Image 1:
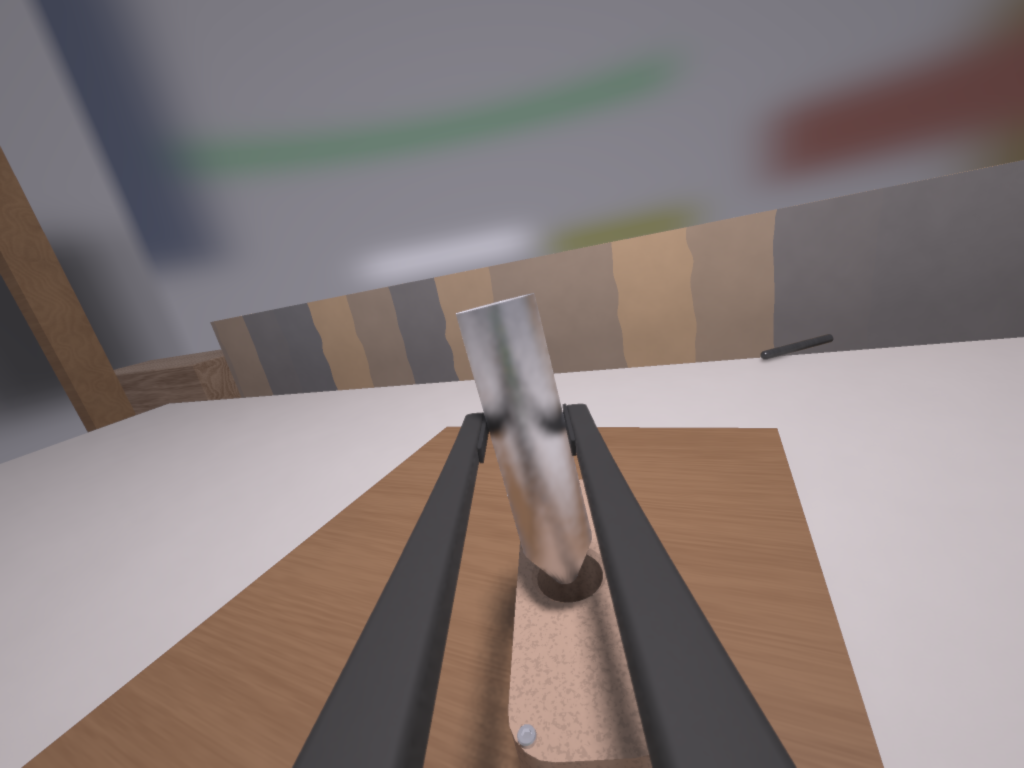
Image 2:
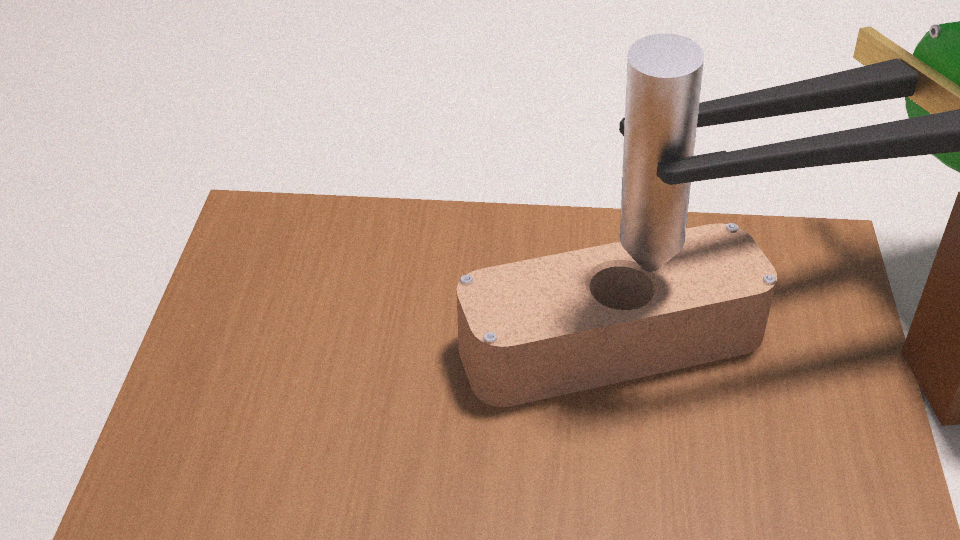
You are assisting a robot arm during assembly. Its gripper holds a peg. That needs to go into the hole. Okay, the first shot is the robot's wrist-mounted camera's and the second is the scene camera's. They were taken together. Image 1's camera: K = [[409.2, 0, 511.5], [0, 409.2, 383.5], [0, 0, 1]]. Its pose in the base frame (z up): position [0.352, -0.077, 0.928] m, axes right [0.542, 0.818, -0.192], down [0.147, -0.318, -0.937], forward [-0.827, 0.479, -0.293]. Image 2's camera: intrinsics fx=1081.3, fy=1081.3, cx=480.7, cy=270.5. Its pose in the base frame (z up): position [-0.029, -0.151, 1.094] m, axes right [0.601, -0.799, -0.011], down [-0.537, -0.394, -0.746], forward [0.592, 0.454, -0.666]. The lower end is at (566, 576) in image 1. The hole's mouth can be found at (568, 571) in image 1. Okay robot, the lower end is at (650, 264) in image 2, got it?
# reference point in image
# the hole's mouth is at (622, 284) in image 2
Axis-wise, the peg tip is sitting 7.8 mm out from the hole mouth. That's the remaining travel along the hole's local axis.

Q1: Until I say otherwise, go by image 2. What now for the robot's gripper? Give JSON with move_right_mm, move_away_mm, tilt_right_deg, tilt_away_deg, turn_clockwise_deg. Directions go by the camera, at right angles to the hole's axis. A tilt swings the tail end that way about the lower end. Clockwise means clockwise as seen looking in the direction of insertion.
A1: {"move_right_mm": -9.6, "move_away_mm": -4.2, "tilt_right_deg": 2, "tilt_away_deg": 5, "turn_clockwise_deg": 0}
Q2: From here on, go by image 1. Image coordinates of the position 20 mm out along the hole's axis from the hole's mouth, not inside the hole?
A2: (560, 527)
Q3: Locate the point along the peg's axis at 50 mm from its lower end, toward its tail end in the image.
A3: (531, 444)
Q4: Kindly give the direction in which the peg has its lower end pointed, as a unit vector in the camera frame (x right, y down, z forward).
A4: [0.25, 0.94, 0.22]
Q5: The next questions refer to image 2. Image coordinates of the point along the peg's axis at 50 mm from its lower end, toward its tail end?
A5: (657, 164)
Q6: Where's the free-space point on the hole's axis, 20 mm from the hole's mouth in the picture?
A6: (626, 244)
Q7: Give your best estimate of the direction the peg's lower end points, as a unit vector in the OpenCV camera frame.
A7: [0.06, 0.69, 0.72]
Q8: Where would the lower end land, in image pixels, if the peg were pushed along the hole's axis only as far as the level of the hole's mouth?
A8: (648, 279)
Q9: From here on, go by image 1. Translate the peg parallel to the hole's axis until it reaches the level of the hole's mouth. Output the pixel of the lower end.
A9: (569, 593)
